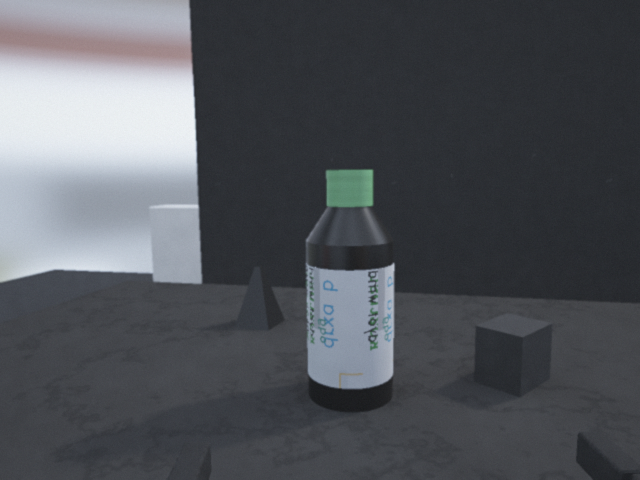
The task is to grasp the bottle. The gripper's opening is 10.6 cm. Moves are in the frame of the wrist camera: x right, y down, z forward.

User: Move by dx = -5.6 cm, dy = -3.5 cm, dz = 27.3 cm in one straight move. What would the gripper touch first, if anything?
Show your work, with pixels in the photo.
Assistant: Path of the gripper's tip: (395, 451) to (280, 270)
Height above the table: 6.0 cm to 6.0 cm
After 15.8 cm, a finger hits the bottle at (391, 312).
Answer: The bottle
